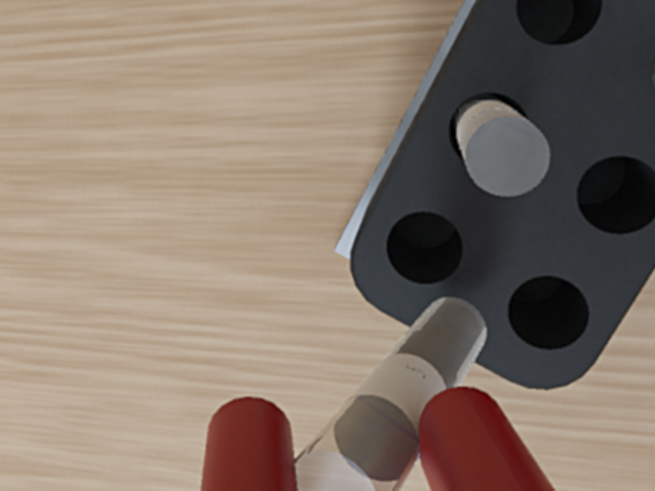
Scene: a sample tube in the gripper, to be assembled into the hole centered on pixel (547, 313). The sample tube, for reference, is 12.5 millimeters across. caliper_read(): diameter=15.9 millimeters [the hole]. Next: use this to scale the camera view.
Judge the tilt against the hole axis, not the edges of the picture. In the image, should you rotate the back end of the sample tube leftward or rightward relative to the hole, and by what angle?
Rightward, 14°
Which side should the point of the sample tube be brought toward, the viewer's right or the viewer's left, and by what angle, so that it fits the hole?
The viewer's left, 14°
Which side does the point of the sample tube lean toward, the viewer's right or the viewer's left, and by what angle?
The viewer's right, 14°
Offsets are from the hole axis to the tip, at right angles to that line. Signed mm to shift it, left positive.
-18.3 mm
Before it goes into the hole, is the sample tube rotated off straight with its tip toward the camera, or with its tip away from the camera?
It's rotated with its tip away from the camera.
